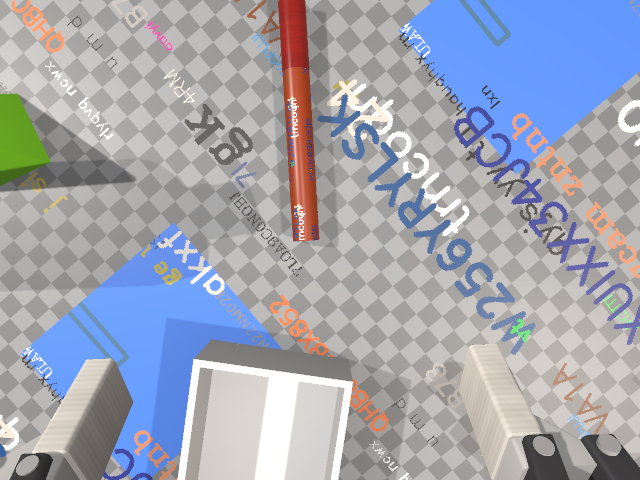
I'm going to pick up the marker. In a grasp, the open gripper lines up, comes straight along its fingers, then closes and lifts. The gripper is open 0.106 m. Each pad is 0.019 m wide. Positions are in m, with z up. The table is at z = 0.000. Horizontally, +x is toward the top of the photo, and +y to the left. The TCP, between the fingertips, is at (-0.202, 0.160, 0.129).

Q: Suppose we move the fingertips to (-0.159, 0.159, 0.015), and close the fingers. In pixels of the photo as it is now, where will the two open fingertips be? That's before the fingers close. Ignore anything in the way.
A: (217, 233) and (397, 226)

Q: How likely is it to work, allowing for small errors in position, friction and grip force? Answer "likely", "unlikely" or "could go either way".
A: could go either way

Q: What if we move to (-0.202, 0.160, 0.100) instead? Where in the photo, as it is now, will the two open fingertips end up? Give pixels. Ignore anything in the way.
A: (161, 351) and (436, 340)
